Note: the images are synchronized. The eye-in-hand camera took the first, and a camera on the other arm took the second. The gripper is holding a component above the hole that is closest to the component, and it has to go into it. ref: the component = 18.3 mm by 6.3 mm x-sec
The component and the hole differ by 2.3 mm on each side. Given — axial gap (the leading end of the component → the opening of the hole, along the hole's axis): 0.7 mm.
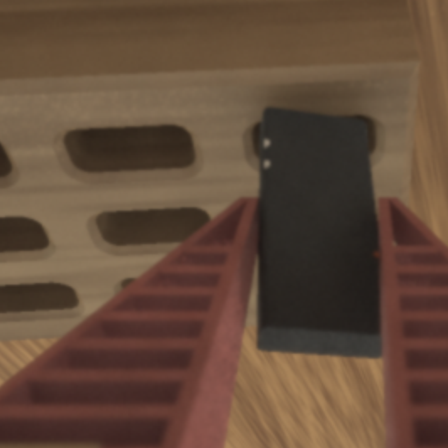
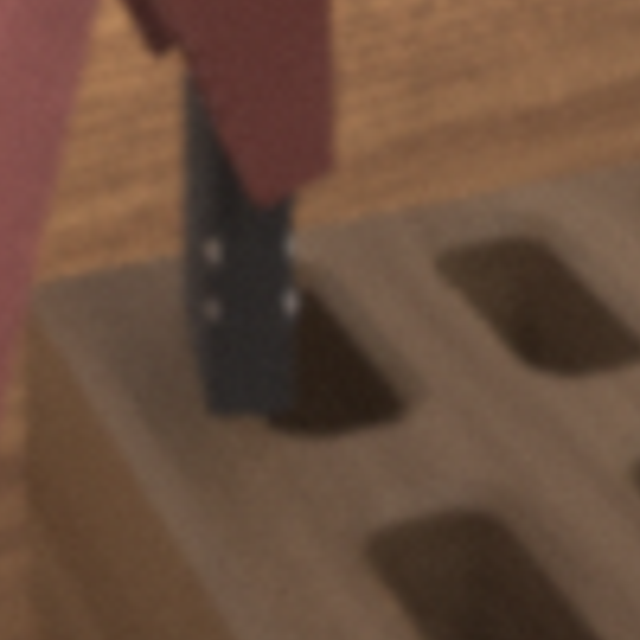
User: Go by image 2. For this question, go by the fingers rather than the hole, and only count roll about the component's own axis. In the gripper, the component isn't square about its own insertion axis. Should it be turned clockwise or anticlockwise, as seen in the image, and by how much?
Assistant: anticlockwise, 14°
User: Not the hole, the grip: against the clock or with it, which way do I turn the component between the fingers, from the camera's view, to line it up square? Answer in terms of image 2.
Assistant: against
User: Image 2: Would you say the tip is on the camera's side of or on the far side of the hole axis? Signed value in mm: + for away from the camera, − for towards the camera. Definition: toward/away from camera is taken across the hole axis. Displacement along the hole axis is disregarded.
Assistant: -2.2
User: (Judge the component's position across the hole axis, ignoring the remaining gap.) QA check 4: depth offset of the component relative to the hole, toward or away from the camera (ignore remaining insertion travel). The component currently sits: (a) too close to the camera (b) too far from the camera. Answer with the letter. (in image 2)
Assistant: a
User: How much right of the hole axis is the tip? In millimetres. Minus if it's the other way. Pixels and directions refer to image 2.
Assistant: -4.8
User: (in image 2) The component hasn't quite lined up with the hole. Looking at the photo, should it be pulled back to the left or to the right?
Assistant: It should be pulled back to the right.
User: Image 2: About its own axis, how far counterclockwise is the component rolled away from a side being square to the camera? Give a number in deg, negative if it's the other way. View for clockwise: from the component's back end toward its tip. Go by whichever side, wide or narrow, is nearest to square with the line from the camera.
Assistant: 8
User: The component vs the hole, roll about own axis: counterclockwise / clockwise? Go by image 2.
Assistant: clockwise
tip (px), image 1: (313, 126)
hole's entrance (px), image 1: (315, 145)
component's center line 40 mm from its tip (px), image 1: (322, 313)
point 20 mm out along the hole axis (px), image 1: (319, 228)
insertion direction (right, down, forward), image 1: [-0.07, -0.76, 0.64]
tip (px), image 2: (234, 351)
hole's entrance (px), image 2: (297, 343)
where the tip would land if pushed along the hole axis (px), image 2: (234, 358)
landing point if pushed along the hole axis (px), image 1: (312, 123)
